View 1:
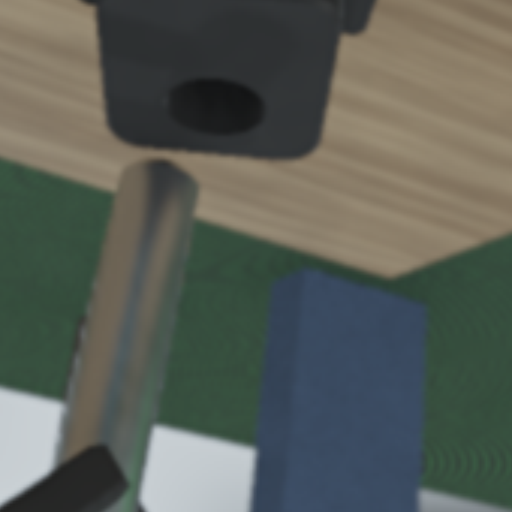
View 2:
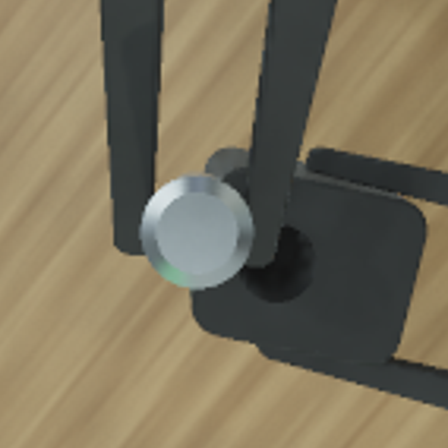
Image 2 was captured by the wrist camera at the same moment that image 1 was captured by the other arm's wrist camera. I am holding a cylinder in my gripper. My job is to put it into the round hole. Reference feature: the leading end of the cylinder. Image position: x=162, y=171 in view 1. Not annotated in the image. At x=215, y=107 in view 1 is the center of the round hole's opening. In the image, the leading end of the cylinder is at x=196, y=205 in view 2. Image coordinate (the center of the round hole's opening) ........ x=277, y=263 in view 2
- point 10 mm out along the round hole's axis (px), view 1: x=208, y=169
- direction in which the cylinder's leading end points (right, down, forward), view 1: [0.17, -0.79, 0.59]
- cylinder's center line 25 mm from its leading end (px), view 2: x=196, y=211
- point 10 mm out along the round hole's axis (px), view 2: x=282, y=273
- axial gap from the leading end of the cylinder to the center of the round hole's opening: 1.5 mm
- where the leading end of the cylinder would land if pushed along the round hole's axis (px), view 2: x=196, y=204
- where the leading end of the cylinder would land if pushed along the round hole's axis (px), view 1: x=163, y=163

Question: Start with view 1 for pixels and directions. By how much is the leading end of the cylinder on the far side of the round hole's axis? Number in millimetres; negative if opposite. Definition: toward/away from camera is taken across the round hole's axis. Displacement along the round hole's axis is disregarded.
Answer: 17.2

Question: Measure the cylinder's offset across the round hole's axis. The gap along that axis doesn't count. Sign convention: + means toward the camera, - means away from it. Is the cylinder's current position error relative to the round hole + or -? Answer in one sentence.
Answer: The error is -.

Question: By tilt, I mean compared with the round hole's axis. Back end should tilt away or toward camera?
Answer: toward

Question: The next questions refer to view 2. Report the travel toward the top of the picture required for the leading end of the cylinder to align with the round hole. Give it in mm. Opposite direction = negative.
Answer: -10.9

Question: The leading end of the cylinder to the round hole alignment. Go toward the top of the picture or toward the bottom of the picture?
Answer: down
